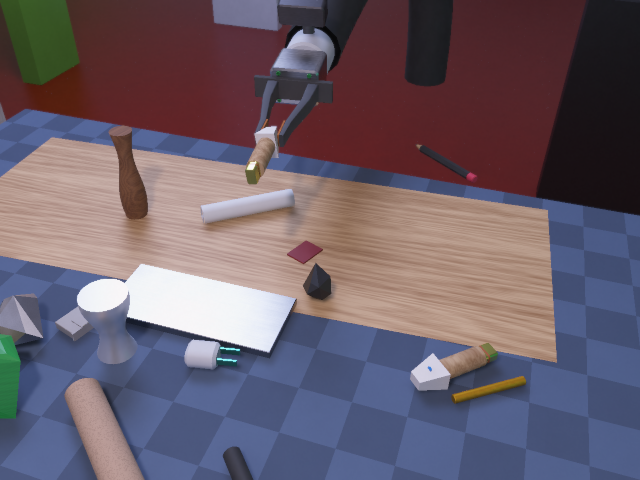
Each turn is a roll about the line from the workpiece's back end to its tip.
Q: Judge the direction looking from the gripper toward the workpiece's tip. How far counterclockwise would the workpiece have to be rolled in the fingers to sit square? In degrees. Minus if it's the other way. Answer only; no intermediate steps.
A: 7
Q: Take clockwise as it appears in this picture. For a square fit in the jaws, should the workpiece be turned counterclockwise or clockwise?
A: Clockwise
